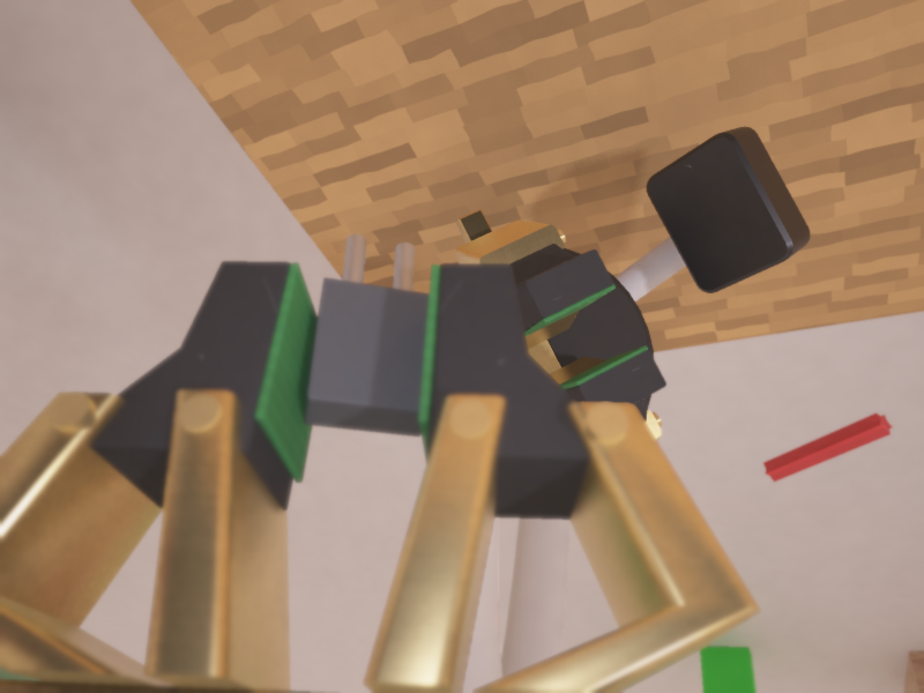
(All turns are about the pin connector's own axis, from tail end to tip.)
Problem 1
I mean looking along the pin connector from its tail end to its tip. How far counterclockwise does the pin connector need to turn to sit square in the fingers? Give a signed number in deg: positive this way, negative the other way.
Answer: 17
